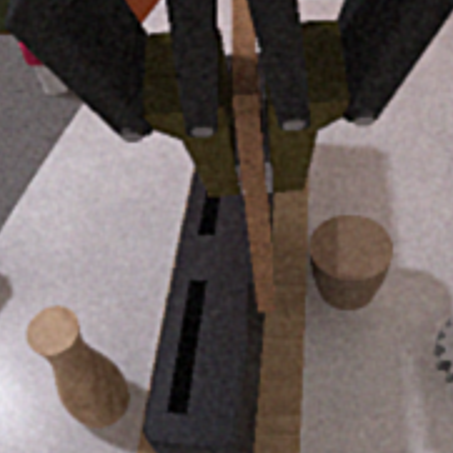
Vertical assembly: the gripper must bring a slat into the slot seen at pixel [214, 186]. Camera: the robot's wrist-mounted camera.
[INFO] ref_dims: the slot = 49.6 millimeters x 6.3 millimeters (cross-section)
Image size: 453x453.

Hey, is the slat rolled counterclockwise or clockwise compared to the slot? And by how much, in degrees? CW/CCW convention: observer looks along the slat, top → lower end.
Counterclockwise, 6°
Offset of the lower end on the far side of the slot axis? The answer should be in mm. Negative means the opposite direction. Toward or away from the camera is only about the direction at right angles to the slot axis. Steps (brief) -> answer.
Lower end at (263, 252), slot at (214, 186)
Gap along the axis ≈ 0.5 mm
Pushed straight in, it lands at (263, 253)
Its miss has a component of 72.4 px closer to the camera
Scale that way ≈ 1.99 px/mm
Offset = 72.4 / 1.99 = 36.4 mm
=> -36.4
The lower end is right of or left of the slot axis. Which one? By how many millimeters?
Right, 15.0 mm
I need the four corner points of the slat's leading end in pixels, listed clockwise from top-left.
(253, 202), (268, 201), (275, 311), (258, 312)
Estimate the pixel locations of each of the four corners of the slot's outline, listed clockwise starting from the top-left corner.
(214, 145), (229, 145), (214, 235), (197, 234)
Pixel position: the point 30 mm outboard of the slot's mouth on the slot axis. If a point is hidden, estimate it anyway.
(204, 127)
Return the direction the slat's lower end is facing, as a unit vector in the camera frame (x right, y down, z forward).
[0.07, 0.63, 0.77]
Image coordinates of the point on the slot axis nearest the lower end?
(214, 185)
